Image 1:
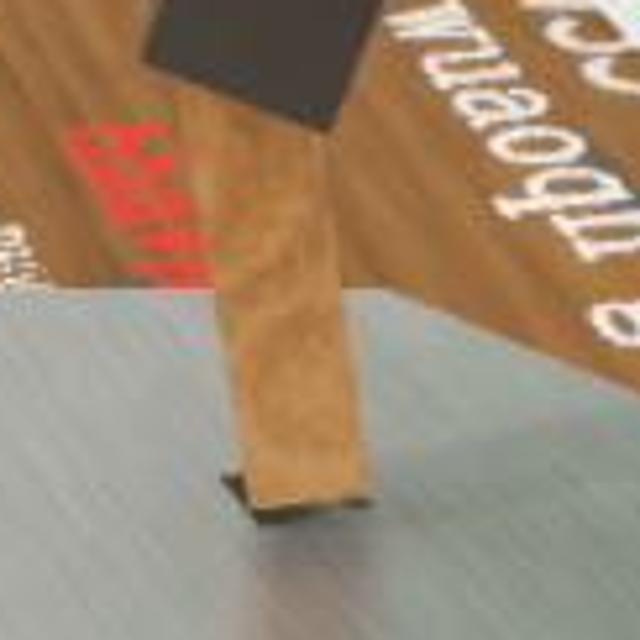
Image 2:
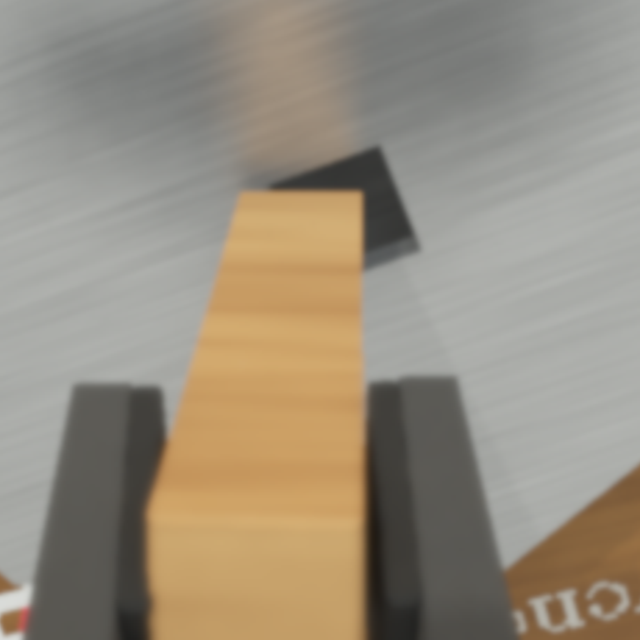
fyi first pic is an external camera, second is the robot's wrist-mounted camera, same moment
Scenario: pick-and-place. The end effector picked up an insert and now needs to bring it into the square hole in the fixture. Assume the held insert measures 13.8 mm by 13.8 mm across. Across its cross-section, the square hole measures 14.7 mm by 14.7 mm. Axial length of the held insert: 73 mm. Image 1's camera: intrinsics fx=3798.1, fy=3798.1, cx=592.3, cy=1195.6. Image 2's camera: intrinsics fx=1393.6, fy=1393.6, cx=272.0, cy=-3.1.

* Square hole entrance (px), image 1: (296,491)
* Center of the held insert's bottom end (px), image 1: (308,476)
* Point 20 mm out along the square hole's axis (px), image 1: (291,334)
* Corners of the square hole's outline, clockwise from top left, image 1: (217,476), (331,456), (375,506), (259,527)
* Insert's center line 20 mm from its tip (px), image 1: (283,322)
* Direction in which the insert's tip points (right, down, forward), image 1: [0.10, 0.76, 0.64]
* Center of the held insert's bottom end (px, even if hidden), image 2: (301,248)
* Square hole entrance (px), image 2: (343,219)
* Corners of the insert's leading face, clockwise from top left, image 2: (245,194), (356,195), (356,302), (247,300)
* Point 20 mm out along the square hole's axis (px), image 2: (351,300)
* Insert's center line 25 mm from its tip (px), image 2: (291,332)
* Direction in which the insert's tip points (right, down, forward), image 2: [0.06, -0.15, 0.99]
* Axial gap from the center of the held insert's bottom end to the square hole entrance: 4.4 mm
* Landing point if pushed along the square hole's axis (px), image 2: (300,232)
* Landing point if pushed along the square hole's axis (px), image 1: (309,510)

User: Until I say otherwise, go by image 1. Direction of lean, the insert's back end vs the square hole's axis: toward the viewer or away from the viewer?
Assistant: Toward

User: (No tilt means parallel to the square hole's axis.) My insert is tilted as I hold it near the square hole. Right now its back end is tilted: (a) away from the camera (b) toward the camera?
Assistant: b

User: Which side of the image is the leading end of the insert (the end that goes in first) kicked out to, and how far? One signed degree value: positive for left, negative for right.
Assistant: -7.0°

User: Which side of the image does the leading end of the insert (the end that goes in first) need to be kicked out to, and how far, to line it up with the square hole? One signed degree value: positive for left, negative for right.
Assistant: 7.0°

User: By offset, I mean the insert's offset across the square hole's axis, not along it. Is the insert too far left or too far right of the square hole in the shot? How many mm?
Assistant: Right, 1.5 mm

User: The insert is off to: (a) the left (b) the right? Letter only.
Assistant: b

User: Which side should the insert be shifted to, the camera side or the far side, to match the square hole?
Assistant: The far side, 5.0 mm.

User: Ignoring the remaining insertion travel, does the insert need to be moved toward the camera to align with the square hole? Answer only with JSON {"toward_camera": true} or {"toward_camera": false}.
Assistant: {"toward_camera": false}

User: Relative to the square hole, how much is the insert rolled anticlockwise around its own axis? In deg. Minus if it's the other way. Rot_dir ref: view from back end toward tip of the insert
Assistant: -20.8

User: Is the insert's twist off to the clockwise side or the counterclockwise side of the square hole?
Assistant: clockwise

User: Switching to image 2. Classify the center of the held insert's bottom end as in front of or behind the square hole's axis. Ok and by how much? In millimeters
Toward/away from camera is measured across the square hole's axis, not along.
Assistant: 1.3 mm behind

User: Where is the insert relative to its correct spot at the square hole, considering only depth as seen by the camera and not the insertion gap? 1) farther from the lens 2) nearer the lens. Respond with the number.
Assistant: 1
